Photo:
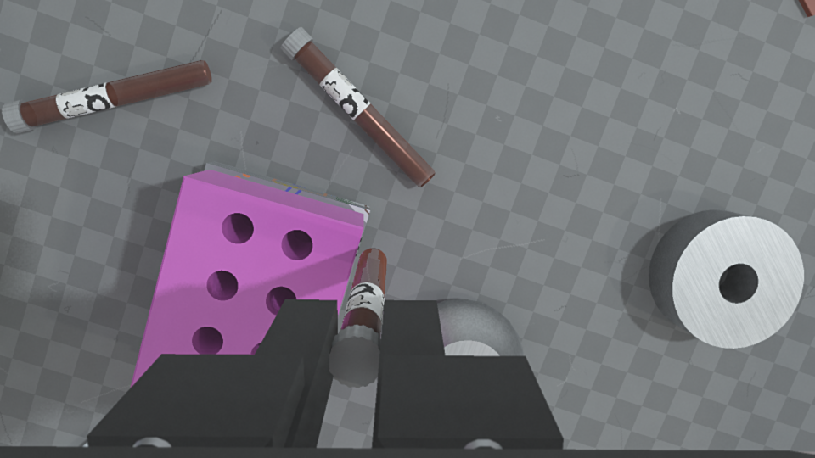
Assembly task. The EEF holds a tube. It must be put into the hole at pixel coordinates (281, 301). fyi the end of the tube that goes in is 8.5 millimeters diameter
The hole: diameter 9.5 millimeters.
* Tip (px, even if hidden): (373, 260)
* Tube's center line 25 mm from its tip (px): (368, 287)
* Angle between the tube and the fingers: 0°
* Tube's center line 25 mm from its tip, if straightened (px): (374, 281)
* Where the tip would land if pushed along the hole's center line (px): (372, 257)

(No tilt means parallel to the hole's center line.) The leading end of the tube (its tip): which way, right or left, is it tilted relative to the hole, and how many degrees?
Right, 4°

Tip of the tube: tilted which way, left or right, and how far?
4° to the right

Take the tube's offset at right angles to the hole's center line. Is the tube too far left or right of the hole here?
right

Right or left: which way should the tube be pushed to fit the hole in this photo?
It should be pushed to the left.

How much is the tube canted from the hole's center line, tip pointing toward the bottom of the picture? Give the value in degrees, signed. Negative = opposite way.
-4

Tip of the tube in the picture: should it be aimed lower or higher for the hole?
lower

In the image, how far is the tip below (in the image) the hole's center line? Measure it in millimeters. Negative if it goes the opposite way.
-13.5
